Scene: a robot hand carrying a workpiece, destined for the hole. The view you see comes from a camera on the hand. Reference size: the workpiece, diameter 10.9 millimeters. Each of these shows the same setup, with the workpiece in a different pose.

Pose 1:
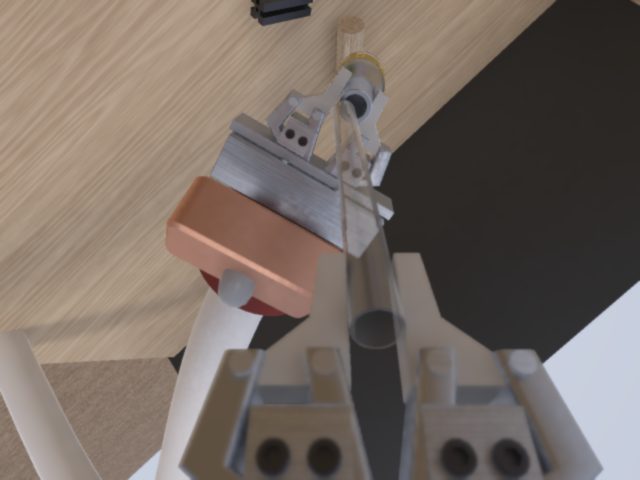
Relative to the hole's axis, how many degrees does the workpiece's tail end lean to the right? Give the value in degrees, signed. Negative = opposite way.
7
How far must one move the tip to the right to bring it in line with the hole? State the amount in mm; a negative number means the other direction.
5.0
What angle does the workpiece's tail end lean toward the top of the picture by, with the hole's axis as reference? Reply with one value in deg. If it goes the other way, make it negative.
-2
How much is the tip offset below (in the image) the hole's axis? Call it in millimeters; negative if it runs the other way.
1.2
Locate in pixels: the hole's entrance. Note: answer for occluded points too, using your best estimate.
[354, 106]
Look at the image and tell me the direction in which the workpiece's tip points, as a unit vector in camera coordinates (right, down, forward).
[0.01, -0.51, 0.86]
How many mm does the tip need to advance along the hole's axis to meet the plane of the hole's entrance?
Unclear when looking along the axis: probably 0 to 19 mm. A side view would help.

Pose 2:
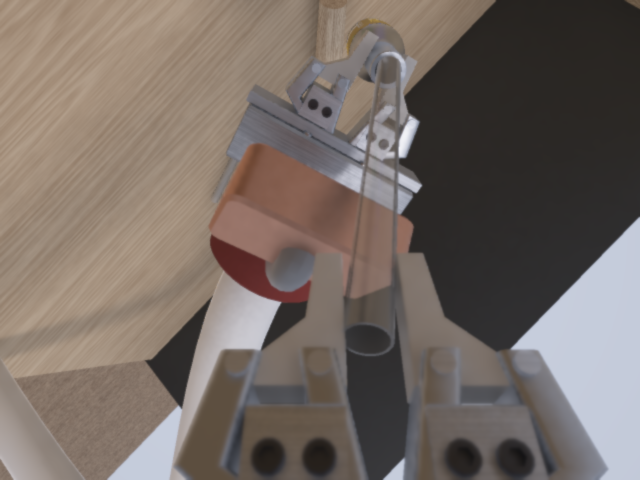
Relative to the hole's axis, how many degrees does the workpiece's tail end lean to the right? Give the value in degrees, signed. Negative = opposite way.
-8
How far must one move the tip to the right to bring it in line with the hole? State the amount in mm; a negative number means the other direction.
0.0
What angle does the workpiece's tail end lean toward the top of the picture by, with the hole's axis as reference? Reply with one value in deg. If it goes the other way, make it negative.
-10
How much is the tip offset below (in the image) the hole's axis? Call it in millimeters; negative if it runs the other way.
-1.6
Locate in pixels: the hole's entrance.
[388, 70]
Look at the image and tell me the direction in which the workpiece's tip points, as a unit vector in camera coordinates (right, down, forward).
[0.16, -0.64, 0.75]
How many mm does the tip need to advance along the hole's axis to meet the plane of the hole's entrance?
Unclear when looking along the axis: probably 0 to 15 mm. A side view would help.

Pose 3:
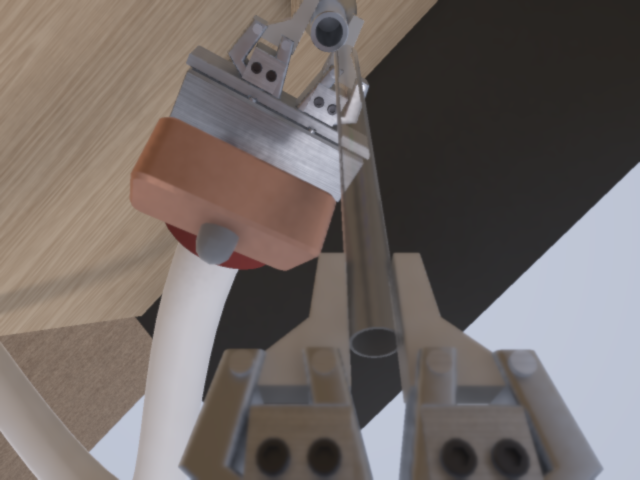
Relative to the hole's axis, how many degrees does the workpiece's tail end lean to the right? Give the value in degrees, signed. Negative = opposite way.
0
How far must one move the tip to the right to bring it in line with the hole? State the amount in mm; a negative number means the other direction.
-7.7
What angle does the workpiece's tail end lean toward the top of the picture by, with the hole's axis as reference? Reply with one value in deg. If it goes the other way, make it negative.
-6
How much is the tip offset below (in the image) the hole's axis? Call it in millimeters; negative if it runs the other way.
10.2
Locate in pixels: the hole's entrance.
[329, 32]
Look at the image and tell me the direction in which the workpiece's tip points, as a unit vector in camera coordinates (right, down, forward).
[0.01, -0.67, 0.74]
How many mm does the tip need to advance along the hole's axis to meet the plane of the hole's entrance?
Unclear when looking along the axis: probably 0 to 14 mm. A side view would help.

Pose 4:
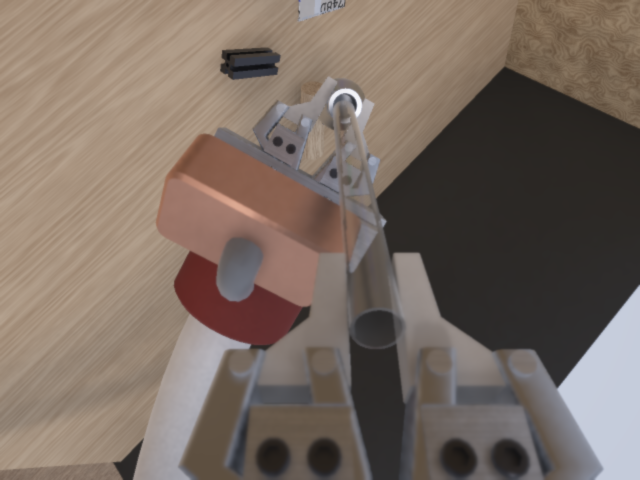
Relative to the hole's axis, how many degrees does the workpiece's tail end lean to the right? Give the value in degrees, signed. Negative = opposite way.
0
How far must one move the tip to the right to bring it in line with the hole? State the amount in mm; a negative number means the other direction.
0.9
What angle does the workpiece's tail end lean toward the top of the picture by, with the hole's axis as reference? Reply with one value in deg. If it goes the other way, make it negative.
-14
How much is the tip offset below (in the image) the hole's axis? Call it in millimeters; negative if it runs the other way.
2.6
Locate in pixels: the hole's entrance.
[345, 105]
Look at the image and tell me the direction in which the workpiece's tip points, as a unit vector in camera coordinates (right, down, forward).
[0.01, -0.51, 0.86]
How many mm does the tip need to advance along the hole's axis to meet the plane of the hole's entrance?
Unclear when looking along the axis: probably 0 to 19 mm. A side view would help.

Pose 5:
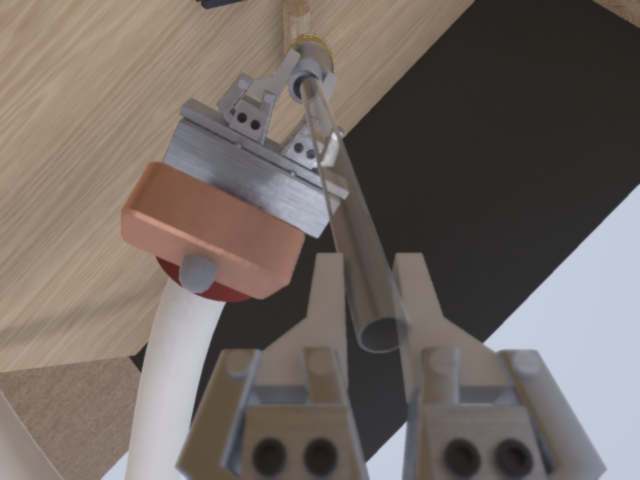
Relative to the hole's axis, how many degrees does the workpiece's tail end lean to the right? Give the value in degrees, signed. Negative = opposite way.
7
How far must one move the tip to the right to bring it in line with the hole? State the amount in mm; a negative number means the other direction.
-3.4
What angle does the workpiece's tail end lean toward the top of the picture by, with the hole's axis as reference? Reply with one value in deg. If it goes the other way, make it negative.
-5
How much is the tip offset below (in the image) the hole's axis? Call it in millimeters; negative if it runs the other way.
-2.1
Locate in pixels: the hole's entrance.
[305, 87]
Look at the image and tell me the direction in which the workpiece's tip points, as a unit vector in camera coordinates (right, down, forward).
[-0.10, -0.58, 0.81]
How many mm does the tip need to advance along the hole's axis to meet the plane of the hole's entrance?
Unclear when looking along the axis: probably 2 to 26 mm. A side view would help.

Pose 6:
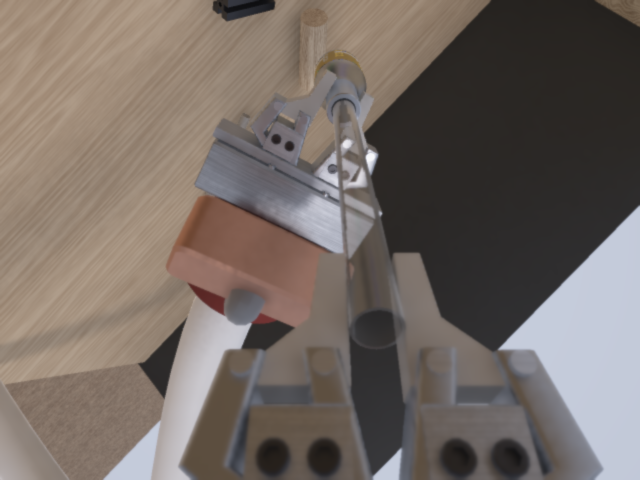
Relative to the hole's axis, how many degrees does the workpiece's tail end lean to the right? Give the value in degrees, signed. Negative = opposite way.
0
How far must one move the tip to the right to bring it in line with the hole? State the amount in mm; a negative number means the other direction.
0.0
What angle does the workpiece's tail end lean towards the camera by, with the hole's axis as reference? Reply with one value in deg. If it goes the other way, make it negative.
0
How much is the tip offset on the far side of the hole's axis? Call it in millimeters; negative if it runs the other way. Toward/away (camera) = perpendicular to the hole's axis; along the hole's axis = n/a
0.0
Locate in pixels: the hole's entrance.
[343, 110]
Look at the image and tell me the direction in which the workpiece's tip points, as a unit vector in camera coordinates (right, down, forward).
[0.01, -0.51, 0.86]
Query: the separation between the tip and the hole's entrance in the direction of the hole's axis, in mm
1.3 mm

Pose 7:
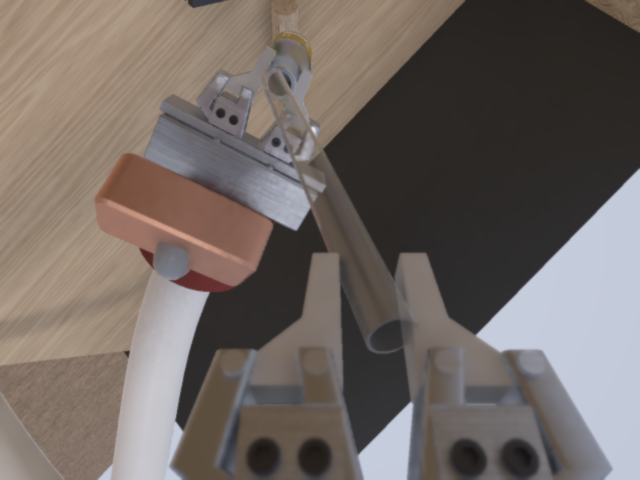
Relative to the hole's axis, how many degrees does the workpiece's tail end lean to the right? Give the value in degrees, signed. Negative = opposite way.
14
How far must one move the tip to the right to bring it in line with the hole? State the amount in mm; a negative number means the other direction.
1.2
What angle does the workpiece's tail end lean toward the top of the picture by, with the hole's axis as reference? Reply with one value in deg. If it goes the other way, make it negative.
-7
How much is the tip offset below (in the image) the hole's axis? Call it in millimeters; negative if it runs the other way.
-7.5
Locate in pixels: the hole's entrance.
[279, 84]
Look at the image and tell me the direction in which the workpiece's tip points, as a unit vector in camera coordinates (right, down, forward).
[-0.23, -0.60, 0.76]
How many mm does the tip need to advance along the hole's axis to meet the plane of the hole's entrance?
Unclear when looking along the axis: probably 15 to 39 mm. A side view would help.
